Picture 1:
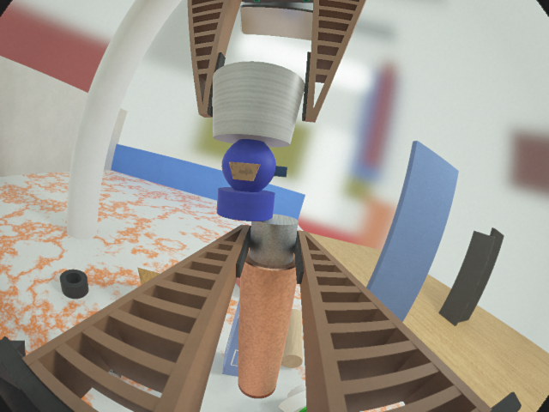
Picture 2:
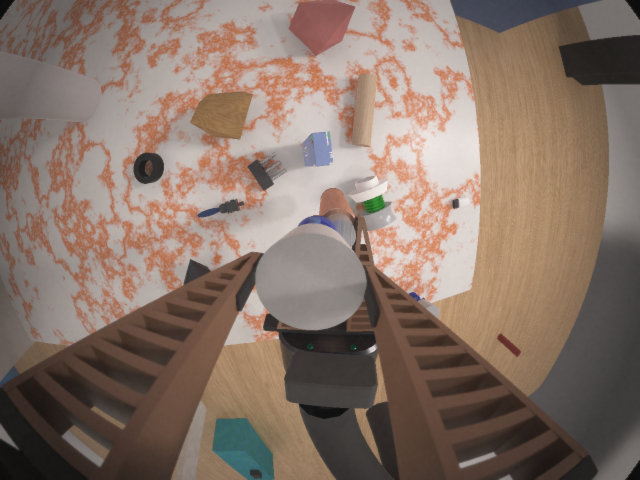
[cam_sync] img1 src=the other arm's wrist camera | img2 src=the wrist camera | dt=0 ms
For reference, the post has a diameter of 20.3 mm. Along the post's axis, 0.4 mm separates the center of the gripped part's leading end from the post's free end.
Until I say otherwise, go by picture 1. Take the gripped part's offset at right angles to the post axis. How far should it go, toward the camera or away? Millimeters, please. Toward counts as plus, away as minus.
+1.2 mm
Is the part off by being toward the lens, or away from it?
Away from the lens, 1.2 mm.
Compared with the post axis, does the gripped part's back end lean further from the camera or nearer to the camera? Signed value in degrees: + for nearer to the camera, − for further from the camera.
0
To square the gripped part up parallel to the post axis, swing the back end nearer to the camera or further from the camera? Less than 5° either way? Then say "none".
none
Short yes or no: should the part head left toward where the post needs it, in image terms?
No
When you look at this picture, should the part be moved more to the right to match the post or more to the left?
right
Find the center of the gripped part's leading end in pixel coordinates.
(244, 214)
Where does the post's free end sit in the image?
(275, 218)
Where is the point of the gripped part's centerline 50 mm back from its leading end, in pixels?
(256, 102)
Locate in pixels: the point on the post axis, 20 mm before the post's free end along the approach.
(280, 172)
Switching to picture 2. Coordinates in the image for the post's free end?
(339, 236)
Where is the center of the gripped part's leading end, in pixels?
(316, 235)
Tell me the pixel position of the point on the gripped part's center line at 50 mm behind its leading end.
(311, 275)
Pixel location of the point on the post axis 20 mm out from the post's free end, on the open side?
(341, 248)
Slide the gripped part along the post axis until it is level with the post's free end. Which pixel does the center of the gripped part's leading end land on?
(316, 235)
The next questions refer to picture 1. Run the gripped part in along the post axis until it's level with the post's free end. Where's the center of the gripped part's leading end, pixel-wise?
(244, 215)
